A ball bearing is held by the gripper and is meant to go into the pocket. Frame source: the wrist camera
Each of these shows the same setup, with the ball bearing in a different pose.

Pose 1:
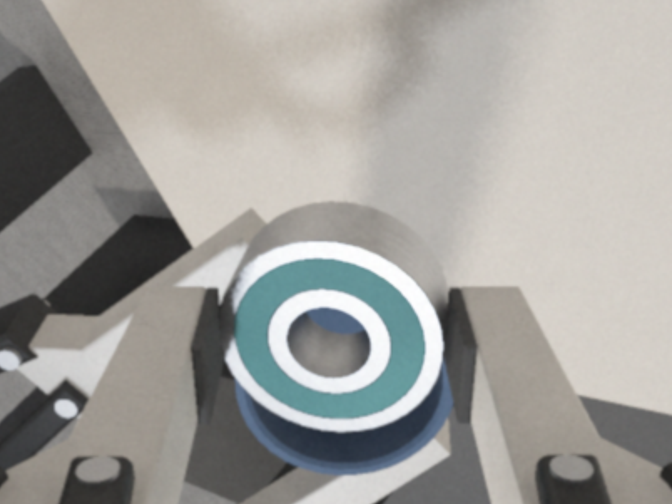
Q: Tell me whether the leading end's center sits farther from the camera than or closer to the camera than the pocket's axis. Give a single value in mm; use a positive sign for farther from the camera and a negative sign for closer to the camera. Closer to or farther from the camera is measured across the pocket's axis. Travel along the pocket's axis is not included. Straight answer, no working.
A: -21

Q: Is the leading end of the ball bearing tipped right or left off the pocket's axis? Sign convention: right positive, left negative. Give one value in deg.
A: 10

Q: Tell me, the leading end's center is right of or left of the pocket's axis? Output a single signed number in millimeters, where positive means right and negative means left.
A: 0
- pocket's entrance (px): [346, 387]
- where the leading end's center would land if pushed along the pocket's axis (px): [341, 283]

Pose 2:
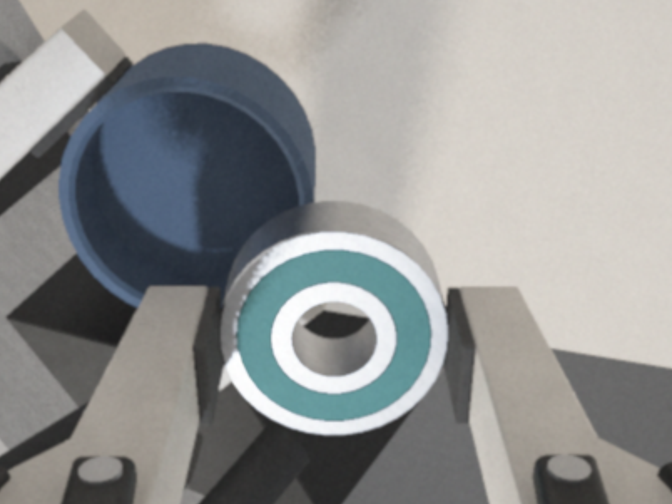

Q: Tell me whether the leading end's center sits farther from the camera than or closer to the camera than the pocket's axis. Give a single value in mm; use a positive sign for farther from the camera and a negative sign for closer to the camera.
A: 11

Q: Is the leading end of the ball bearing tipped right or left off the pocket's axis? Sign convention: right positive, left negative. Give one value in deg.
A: 0

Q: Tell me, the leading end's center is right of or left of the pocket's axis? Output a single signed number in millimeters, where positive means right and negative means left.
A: 26
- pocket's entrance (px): [187, 207]
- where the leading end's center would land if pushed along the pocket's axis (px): [333, 294]

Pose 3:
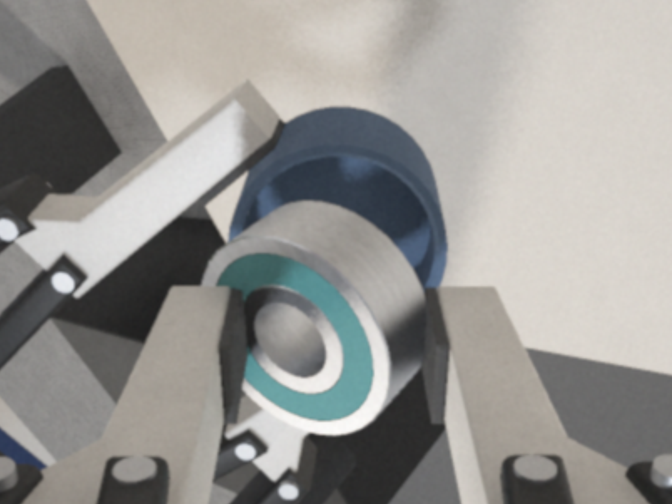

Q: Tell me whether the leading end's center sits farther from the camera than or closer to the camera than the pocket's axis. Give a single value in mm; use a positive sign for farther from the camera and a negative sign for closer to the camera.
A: 0

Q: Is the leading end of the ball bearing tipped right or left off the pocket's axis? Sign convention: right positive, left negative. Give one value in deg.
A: 30

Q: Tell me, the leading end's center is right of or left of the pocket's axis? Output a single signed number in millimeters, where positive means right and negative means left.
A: 0
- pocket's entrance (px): [337, 253]
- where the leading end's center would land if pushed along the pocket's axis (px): [337, 252]

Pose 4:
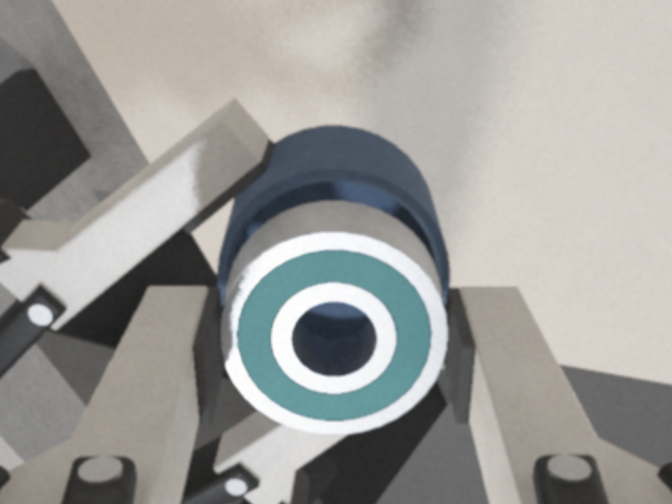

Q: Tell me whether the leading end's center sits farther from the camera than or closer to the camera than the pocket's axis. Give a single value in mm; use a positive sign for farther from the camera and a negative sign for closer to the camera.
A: 0

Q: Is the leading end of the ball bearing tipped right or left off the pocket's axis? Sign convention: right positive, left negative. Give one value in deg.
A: 0

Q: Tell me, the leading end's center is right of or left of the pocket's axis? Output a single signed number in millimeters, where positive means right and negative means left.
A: 0
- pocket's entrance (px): [333, 282]
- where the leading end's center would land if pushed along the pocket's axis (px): [333, 282]

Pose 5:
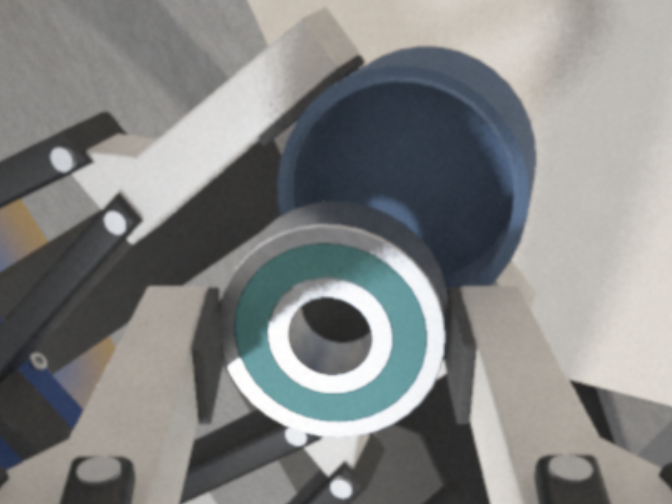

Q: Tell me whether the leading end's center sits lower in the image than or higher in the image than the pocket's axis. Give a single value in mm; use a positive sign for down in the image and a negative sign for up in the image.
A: 18

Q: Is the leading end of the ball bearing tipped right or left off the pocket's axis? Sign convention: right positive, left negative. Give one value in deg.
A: -6

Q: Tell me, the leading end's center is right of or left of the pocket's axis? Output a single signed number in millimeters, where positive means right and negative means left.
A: -9
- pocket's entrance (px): [399, 199]
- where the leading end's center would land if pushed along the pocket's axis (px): [346, 297]

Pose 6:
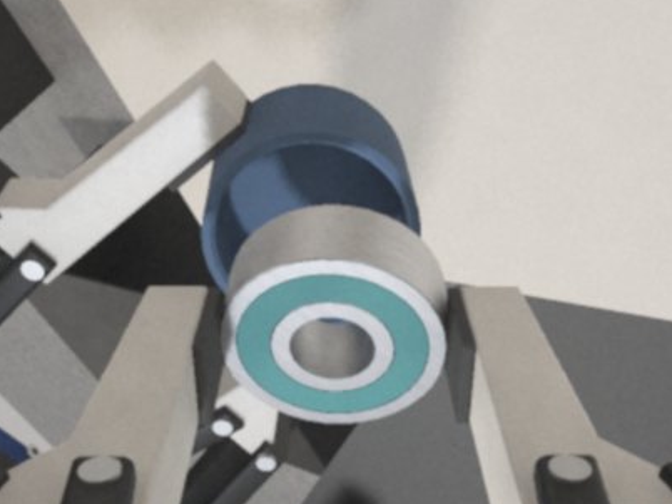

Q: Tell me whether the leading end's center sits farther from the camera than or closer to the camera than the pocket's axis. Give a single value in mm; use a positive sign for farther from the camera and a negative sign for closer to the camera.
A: -1

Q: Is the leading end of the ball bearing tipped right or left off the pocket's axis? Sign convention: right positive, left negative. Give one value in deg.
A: 6

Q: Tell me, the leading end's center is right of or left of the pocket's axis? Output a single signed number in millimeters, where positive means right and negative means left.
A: 4
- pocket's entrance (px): [312, 238]
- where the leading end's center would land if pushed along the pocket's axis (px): [332, 234]

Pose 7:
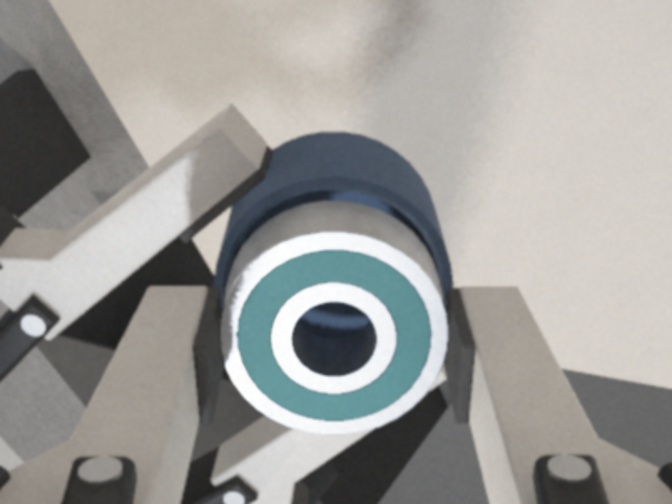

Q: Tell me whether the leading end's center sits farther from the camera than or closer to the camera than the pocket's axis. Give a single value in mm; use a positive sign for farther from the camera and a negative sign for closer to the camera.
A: 0

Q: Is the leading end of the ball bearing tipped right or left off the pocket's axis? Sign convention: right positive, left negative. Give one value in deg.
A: 0

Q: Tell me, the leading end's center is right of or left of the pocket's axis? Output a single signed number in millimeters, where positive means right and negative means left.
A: 0
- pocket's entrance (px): [333, 293]
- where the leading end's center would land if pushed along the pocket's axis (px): [333, 293]

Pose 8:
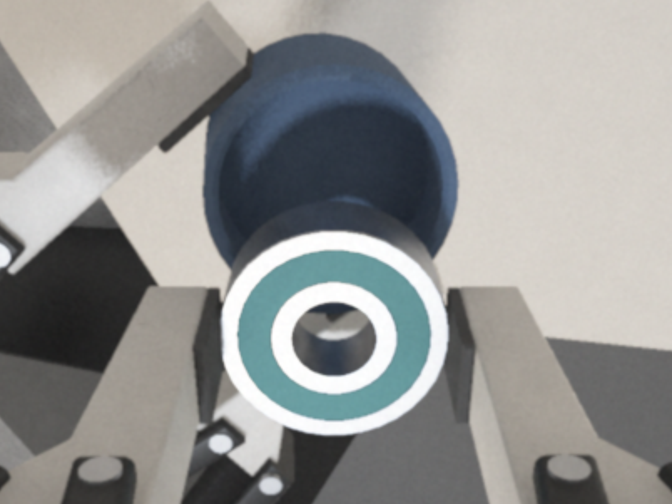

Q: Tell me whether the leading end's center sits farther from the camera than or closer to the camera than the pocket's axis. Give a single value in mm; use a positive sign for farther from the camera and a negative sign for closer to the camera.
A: 17

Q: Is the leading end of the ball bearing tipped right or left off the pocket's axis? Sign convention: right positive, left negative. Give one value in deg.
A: 6
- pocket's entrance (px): [332, 198]
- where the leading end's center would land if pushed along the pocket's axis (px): [332, 298]
